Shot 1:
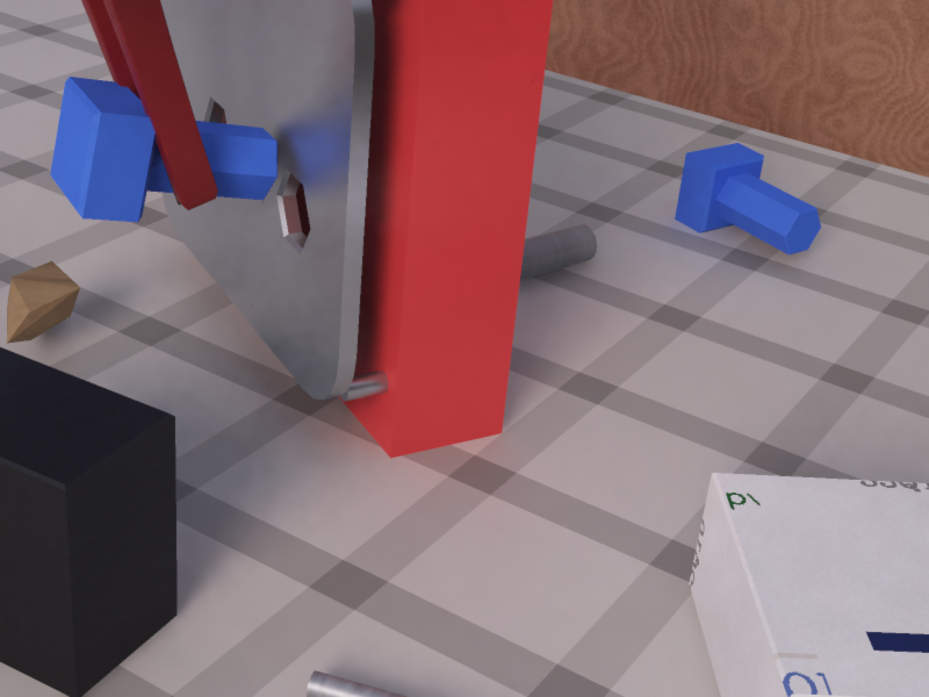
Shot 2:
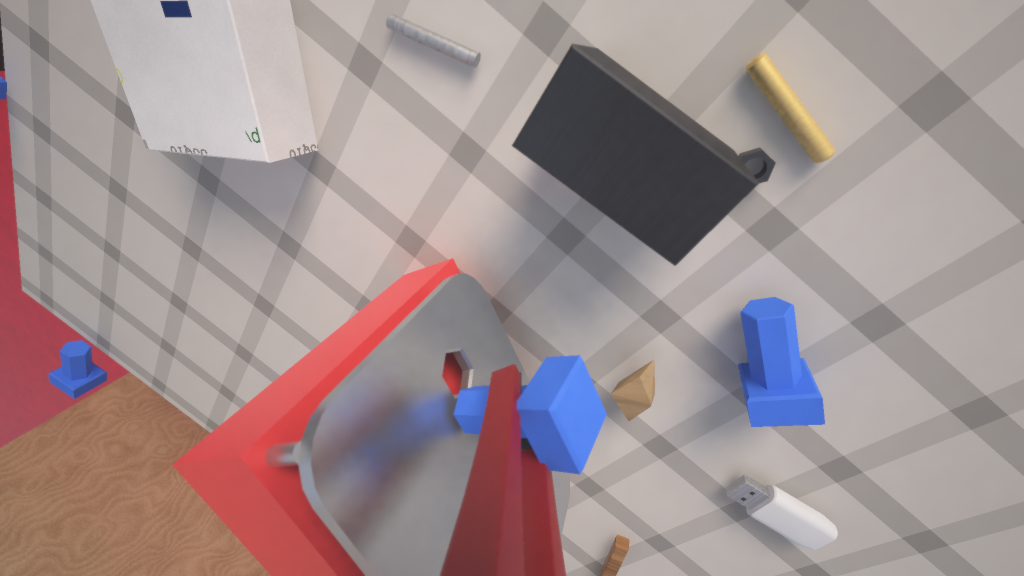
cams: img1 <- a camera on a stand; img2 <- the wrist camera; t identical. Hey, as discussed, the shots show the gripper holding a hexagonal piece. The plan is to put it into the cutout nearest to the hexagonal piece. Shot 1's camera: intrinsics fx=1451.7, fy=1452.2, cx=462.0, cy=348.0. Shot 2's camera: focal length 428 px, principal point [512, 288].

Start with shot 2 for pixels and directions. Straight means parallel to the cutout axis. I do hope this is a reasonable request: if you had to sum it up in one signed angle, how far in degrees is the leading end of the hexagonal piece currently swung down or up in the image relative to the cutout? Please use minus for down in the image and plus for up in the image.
+6.7°
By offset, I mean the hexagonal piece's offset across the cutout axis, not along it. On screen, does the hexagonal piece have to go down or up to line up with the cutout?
Up
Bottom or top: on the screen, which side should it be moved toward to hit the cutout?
top
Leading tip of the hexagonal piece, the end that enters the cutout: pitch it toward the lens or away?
Toward the lens
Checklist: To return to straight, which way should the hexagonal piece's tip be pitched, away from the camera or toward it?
The tip should be pitched 9.7° toward the camera.
